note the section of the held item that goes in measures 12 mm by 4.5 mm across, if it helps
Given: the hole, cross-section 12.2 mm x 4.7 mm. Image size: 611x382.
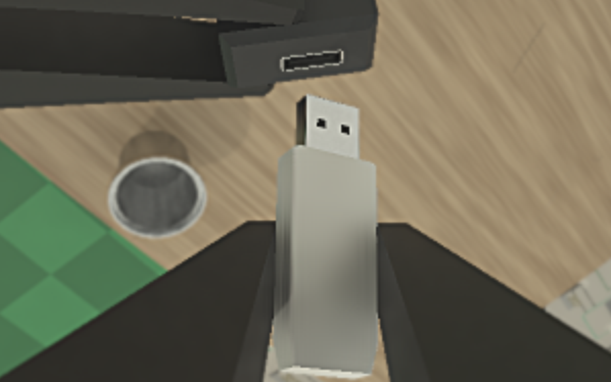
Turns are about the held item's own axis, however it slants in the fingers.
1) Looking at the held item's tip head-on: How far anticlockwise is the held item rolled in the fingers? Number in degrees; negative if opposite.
29
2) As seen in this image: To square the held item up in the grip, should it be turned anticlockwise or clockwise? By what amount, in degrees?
Anticlockwise, 29°
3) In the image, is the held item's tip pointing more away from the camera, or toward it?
Away
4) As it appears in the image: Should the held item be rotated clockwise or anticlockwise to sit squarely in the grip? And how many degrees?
Anticlockwise, 29°
